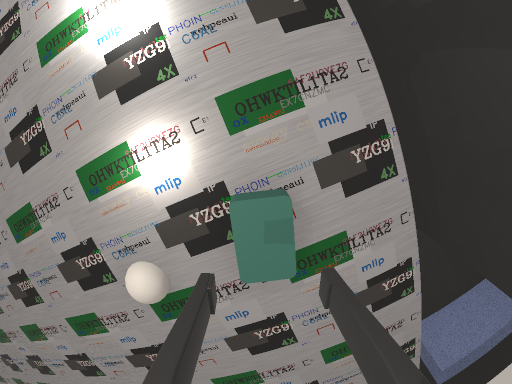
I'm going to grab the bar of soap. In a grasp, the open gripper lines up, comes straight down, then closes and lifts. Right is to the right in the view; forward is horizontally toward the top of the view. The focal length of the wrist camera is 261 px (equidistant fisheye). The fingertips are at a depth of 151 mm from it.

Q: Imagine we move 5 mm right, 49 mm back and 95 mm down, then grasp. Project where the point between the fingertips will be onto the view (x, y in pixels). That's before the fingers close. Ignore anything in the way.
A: [265, 271]

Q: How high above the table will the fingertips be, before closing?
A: 10 mm

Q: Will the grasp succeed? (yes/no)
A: yes

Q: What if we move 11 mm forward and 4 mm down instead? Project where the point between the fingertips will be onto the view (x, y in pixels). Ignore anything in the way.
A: [268, 266]

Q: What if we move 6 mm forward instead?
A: [268, 277]
